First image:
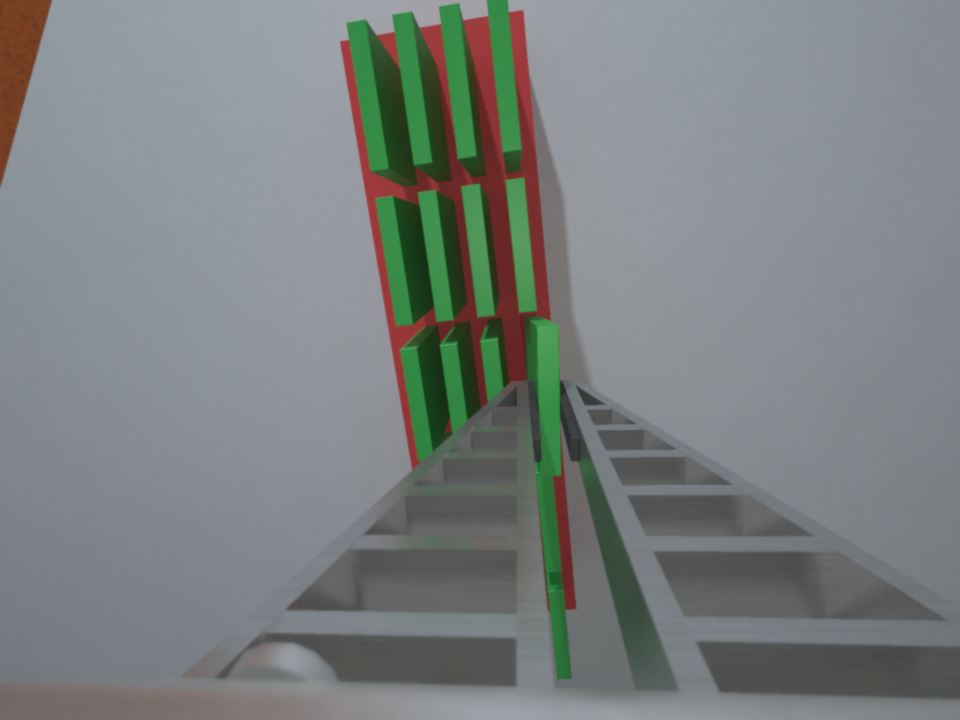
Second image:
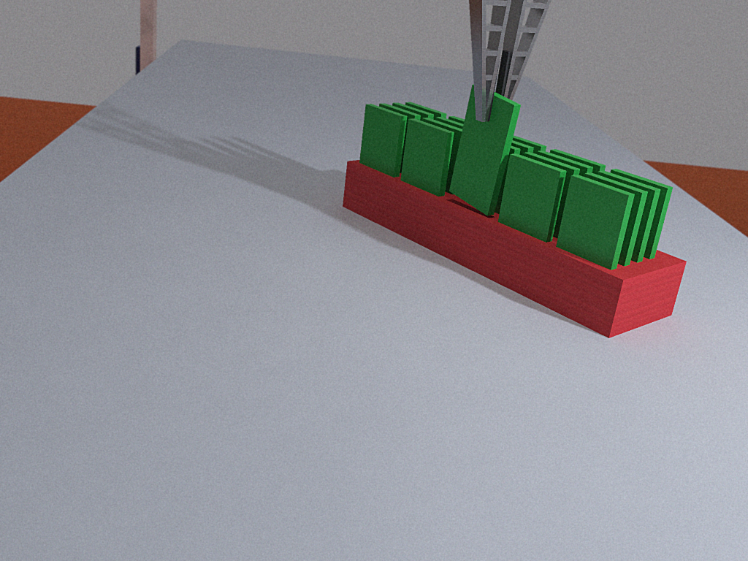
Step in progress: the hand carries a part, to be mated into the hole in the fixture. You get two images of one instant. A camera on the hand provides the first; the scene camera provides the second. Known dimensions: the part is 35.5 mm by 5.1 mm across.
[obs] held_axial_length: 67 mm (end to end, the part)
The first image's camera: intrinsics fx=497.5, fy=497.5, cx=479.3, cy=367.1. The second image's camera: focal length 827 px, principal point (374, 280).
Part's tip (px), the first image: (532, 364)
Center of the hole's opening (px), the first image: (532, 362)
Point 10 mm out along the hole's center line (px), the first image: (533, 369)
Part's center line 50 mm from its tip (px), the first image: (543, 389)
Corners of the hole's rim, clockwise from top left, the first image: (520, 315), (534, 313), (543, 407), (529, 408)
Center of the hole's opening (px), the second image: (470, 208)
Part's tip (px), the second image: (470, 202)
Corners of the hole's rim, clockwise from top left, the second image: (446, 199), (452, 198), (495, 217), (489, 218)
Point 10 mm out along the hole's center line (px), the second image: (472, 192)
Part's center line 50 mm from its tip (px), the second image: (489, 122)
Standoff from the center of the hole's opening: 3 mm
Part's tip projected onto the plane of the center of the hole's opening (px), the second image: (470, 208)
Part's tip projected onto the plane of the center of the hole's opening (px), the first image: (532, 362)

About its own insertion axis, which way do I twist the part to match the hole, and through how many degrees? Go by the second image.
Counterclockwise, through 5 degrees.

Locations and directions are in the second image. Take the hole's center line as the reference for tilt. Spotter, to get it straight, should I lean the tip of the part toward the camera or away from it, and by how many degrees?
Toward the camera, 6°

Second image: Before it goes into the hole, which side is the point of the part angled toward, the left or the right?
It's angled toward the left.

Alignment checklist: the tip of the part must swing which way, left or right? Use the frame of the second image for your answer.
right

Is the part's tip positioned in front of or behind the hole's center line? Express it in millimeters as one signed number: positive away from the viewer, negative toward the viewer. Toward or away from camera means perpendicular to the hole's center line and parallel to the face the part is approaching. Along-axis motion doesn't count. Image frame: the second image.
0

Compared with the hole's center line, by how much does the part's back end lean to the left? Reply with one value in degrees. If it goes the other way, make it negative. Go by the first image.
-1

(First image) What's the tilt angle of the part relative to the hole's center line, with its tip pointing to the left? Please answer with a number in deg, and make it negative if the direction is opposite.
1
